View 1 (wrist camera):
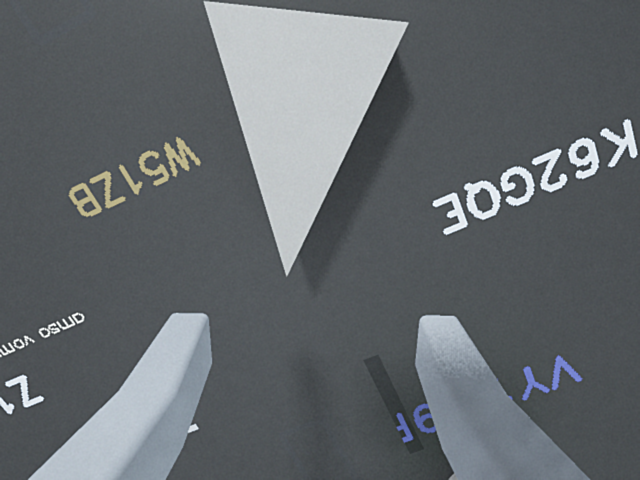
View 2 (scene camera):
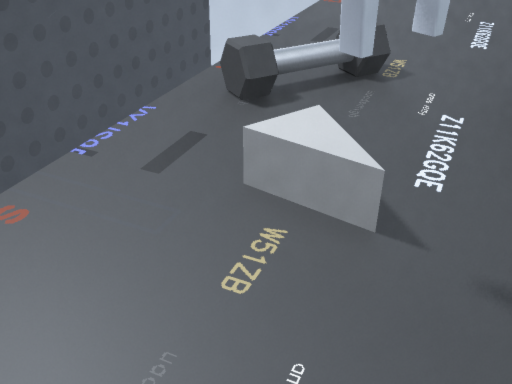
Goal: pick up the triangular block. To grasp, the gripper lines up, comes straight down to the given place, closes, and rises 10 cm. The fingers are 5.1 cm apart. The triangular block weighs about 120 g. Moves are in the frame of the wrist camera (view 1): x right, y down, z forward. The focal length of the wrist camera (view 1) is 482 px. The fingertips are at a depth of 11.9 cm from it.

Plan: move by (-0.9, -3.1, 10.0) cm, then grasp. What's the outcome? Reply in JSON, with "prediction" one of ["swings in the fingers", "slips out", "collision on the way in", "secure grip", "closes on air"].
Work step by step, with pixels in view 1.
Open fingertips: (241, 226) and (353, 227)
Their height above the table: 0.6 cm
Way in: clear.
The fingers overlap it by 3.7 cm from their tips.
Width at the pads: 0.8 cm
Once gripped, the pads press on it about 20° from head-on.
Weight: about 120 g
Center of mass: (301, 105), 5.5 cm horizontally from the middle of where it's gripped
The pads can hold that.
Answer: {"prediction": "secure grip"}

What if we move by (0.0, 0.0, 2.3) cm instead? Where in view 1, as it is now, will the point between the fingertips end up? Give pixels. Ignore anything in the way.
(315, 325)

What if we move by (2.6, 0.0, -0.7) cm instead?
(424, 348)

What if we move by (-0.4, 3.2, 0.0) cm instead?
(298, 473)

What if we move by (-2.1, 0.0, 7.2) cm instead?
(264, 303)
